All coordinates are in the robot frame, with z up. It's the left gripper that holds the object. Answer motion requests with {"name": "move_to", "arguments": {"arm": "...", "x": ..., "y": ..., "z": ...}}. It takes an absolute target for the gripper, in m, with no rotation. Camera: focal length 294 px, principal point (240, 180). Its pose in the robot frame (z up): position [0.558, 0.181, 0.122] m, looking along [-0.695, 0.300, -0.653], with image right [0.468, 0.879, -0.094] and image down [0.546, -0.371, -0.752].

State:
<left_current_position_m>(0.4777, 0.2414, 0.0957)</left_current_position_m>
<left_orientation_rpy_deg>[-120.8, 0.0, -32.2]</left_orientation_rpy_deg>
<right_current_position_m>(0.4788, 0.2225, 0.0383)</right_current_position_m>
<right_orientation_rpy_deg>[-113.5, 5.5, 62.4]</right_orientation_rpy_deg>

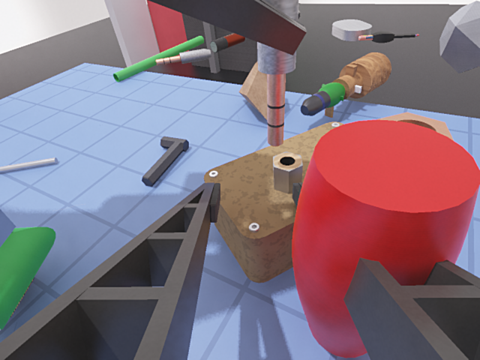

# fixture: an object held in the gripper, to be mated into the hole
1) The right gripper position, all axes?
(0.4788, 0.2225, 0.0383)
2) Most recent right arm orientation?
[-113.5, 5.5, 62.4]
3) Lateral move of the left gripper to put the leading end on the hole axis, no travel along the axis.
{"name": "move_to", "arguments": {"arm": "left", "x": 0.4792, "y": 0.2463, "z": 0.0957}}
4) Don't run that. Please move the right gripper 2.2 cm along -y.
{"name": "move_to", "arguments": {"arm": "right", "x": 0.4788, "y": 0.2005, "z": 0.0383}}
